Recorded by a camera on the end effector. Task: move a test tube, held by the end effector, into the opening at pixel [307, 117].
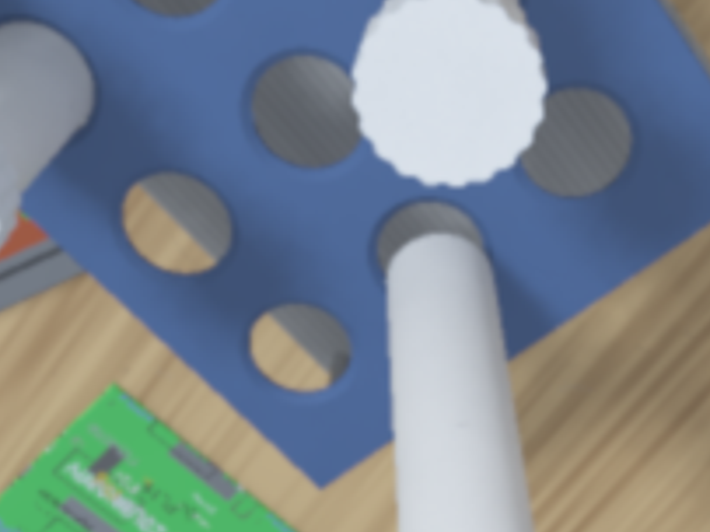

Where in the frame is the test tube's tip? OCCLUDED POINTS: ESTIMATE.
[439, 277]

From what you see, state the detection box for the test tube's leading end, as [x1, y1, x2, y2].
[392, 236, 486, 315]

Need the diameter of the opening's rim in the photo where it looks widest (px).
120 px

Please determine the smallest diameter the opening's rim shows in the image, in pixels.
109 px

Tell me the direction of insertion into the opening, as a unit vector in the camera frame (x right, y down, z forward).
[0.00, -0.57, 0.82]

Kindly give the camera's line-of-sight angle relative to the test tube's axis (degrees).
34°

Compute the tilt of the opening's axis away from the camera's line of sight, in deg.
20°

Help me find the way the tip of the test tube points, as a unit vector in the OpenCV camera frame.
[-0.09, -0.68, 0.73]

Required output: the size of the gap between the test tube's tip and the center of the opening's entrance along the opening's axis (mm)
3.2 mm

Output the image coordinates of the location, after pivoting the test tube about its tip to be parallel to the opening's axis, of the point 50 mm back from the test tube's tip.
[430, 416]

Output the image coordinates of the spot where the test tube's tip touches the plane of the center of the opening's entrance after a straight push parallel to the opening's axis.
[440, 269]

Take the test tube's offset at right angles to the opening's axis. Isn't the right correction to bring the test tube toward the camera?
Yes

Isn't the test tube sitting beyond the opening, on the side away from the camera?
Yes

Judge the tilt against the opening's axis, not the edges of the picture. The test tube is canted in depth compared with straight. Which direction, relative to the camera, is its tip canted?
Toward the camera

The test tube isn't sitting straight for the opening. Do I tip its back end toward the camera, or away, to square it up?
Toward

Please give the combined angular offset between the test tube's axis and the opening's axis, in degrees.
10°
